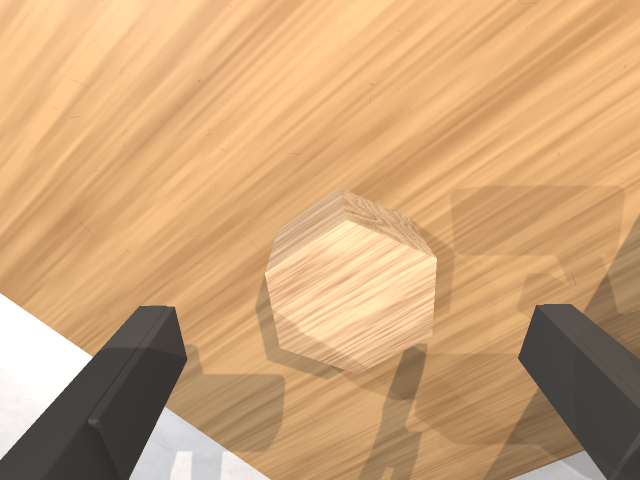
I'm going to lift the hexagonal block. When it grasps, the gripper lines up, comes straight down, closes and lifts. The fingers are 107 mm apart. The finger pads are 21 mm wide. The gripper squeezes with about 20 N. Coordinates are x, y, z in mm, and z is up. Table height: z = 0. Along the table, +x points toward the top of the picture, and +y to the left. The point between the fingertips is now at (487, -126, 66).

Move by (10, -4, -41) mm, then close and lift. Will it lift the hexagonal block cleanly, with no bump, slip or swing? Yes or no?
Yes

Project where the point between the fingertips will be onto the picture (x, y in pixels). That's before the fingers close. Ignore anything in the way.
(353, 245)

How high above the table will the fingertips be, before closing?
24 mm

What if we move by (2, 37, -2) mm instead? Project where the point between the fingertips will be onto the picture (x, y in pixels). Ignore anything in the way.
(235, 323)

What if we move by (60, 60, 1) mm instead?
(103, 133)

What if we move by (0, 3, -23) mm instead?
(340, 290)

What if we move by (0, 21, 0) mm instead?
(285, 333)

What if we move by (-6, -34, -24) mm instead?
(434, 302)

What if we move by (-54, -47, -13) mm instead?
(457, 411)
